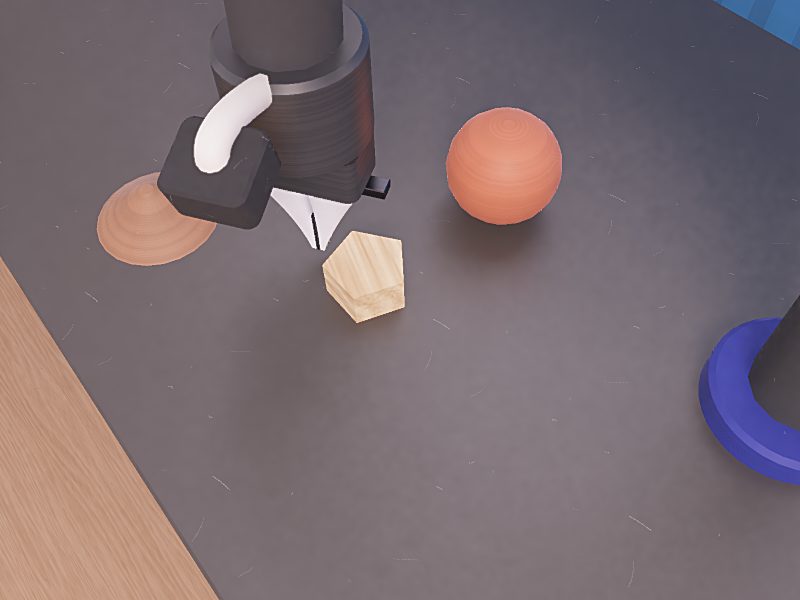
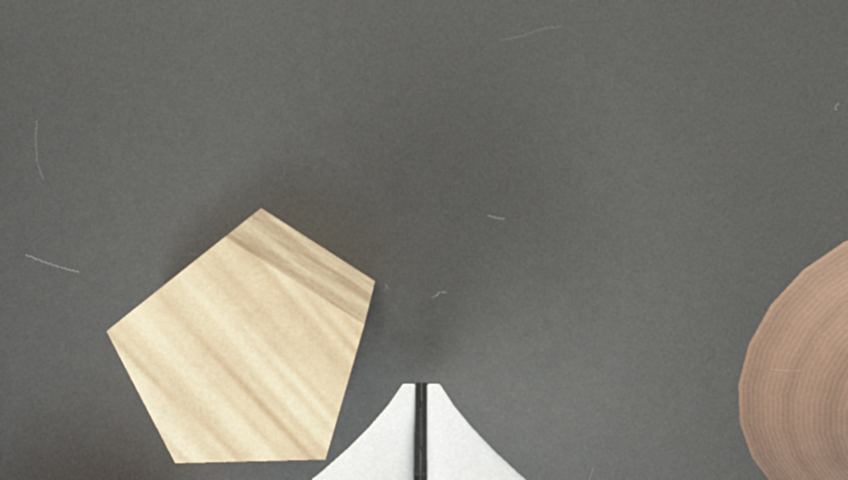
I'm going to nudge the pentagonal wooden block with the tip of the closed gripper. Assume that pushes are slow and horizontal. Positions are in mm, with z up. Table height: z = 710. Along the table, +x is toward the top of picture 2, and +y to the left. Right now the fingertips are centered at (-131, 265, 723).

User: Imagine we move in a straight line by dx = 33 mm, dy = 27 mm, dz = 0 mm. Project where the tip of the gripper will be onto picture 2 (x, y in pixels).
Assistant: (287, 258)

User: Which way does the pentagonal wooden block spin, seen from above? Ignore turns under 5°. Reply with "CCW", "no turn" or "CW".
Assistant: CCW
